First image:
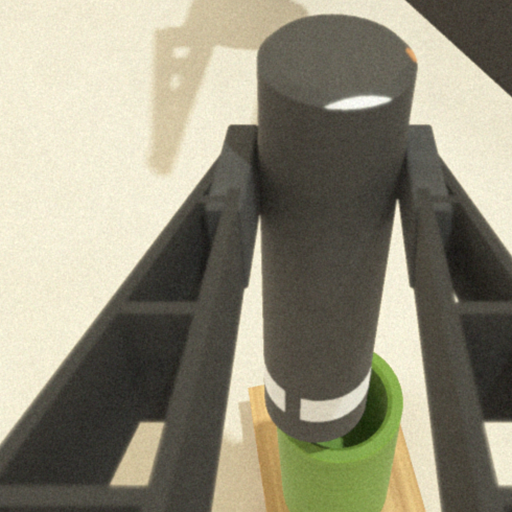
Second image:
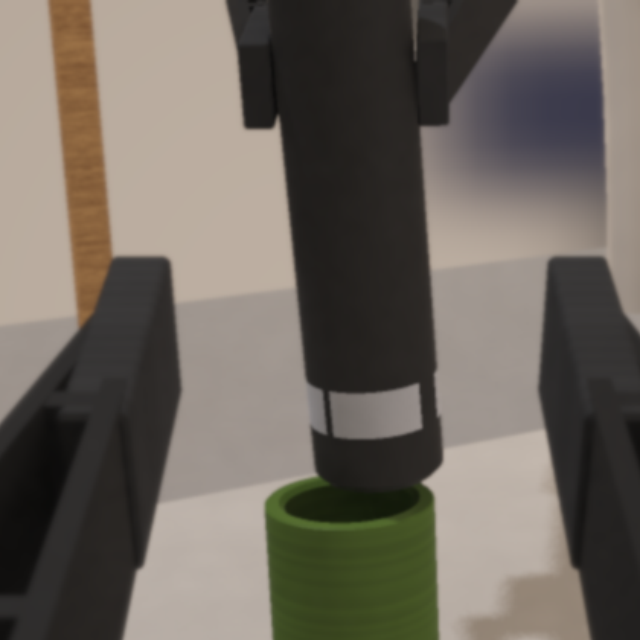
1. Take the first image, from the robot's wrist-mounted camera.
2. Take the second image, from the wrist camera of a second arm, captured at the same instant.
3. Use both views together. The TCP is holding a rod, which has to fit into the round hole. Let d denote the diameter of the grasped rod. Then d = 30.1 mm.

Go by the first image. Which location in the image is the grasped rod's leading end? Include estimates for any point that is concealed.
(315, 398)
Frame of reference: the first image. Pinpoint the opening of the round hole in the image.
(338, 398)
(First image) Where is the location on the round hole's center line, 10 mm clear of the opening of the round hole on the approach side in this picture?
(339, 382)
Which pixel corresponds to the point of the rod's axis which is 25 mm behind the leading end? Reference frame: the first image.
(318, 350)
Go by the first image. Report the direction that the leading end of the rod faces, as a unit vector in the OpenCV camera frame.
[-0.05, 0.73, 0.68]
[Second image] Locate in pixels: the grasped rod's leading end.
(379, 470)
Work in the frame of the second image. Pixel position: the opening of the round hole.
(349, 498)
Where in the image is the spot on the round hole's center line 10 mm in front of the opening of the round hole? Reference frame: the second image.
(347, 457)
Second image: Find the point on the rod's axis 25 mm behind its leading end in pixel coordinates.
(371, 368)
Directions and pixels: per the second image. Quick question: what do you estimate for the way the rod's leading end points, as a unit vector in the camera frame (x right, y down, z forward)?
[0.08, 0.95, 0.31]
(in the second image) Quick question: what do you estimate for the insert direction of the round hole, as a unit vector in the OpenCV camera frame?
[0.04, 0.97, 0.24]
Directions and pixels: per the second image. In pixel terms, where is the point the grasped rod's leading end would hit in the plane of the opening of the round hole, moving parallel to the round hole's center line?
(380, 493)
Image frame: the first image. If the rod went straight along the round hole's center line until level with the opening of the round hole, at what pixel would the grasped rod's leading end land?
(315, 407)
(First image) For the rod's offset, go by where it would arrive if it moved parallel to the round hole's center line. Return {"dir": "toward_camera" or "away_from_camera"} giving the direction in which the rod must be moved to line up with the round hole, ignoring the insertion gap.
{"dir": "away_from_camera"}
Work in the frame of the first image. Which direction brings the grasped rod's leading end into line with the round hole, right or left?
Right
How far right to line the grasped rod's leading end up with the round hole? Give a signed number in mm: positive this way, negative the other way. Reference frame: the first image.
7.1
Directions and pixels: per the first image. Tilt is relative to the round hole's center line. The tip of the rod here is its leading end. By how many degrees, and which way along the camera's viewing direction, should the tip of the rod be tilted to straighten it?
4.4° away from the camera
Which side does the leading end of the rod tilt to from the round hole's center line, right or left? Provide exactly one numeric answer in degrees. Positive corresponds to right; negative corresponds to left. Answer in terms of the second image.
2.4
